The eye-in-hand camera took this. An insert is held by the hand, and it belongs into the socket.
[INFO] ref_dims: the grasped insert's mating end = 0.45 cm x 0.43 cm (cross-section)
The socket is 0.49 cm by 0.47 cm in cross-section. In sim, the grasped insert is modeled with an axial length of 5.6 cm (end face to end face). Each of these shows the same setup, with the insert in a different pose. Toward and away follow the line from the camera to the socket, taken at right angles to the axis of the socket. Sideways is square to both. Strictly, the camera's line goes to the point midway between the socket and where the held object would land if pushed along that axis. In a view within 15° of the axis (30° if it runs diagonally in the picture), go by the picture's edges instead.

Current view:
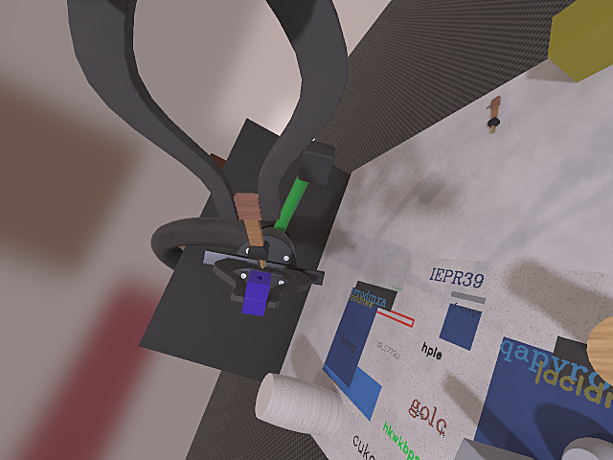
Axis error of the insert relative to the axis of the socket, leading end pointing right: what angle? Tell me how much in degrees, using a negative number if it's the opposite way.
13
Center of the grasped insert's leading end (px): (262, 266)

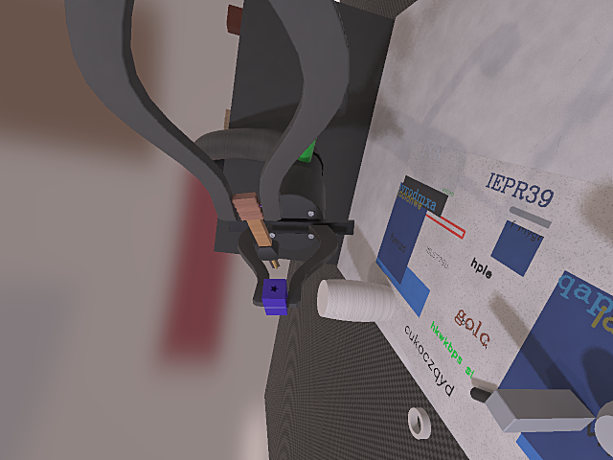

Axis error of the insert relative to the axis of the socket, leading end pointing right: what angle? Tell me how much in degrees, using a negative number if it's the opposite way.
9
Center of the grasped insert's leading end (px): (276, 266)

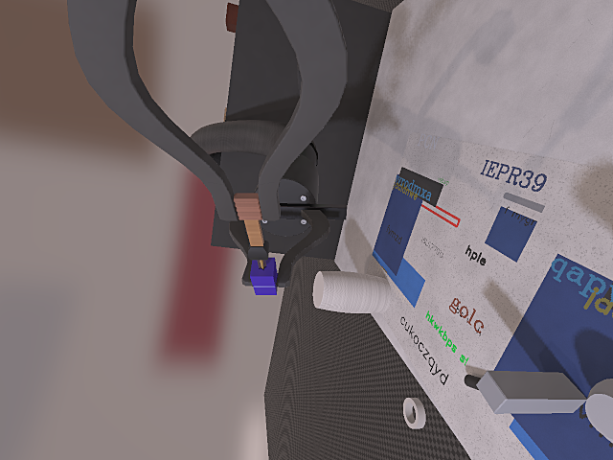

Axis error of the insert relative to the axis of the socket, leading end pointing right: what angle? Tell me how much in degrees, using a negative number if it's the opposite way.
0
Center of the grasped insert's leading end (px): (262, 266)

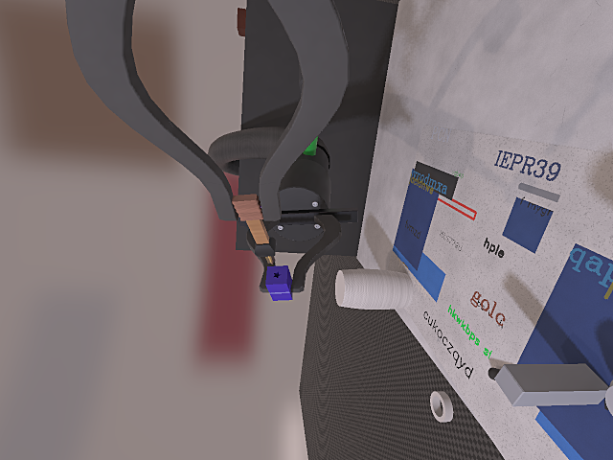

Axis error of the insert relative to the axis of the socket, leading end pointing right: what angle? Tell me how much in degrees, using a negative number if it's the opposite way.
1
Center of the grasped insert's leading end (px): (271, 261)

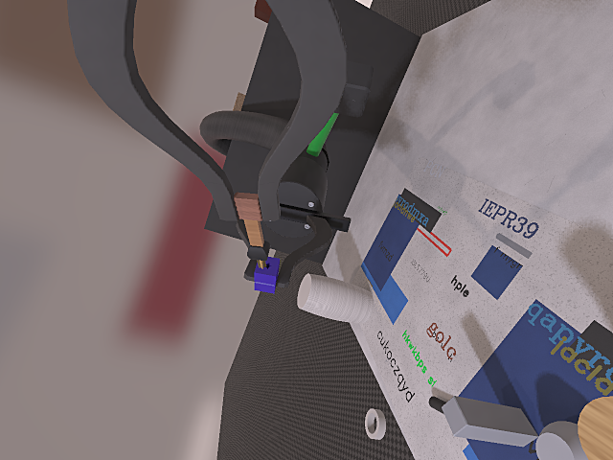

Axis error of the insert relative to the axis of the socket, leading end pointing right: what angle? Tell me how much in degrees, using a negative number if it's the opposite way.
8
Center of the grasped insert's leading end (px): (262, 266)
